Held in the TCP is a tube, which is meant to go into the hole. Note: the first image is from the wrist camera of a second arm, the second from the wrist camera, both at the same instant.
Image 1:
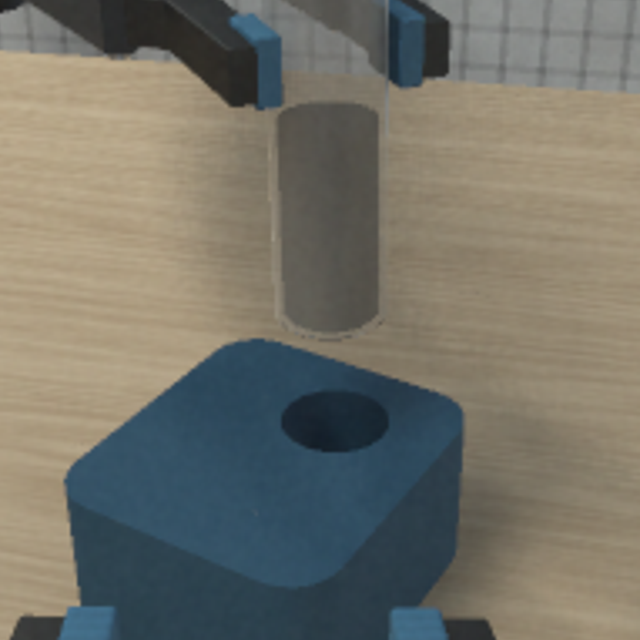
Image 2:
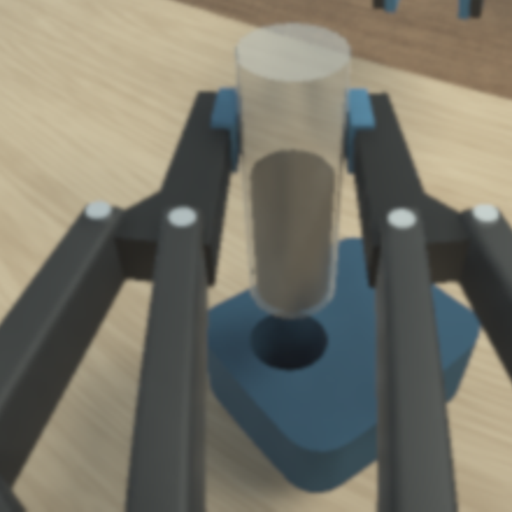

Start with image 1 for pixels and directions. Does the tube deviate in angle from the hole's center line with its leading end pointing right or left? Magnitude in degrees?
Right, 1°
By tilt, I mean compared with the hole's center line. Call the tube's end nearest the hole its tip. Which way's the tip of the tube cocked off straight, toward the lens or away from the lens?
Toward
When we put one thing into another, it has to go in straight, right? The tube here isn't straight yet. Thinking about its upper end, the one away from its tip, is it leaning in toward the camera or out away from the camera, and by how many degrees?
Out away from the camera, 3 degrees.
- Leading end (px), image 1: [331, 315]
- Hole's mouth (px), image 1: [334, 420]
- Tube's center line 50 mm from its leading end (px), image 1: [327, 99]
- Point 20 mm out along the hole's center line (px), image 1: [335, 347]
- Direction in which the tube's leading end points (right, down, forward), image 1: [0.04, 0.89, 0.46]
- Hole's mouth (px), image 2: [288, 339]
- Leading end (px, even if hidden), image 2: [292, 287]
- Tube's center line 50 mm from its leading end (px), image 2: [292, 164]
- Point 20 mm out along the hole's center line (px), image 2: [288, 304]
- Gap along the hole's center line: 0.0286 m
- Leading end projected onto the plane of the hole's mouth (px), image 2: [292, 339]
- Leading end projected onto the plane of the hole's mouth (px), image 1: [330, 421]
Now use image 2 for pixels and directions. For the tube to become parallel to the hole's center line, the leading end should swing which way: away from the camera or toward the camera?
Toward
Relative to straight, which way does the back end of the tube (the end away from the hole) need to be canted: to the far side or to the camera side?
Far side
